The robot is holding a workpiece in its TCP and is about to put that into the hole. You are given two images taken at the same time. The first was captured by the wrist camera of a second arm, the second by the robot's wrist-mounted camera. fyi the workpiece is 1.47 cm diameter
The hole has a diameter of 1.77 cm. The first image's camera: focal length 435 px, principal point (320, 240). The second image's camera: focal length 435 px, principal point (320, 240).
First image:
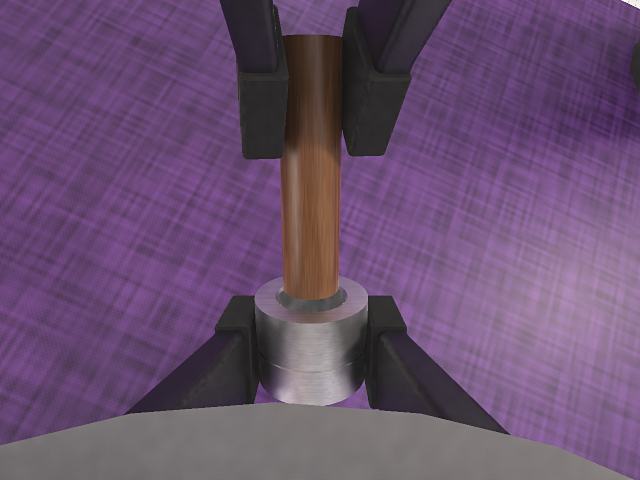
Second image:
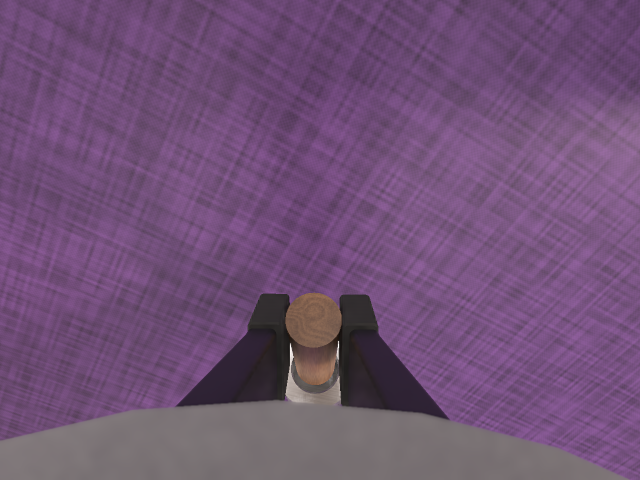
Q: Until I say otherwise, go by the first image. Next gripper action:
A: It's lined up and straight, so slide it straight in.
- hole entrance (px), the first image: (311, 295)
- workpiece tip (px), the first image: (310, 287)
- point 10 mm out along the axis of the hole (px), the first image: (311, 259)
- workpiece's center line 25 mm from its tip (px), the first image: (310, 194)
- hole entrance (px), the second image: (315, 368)
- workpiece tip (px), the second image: (315, 365)
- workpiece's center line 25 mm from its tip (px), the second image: (314, 350)
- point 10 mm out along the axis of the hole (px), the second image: (315, 362)
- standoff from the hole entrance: 1.9 mm
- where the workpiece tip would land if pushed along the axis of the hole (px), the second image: (315, 366)
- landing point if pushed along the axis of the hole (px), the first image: (310, 293)
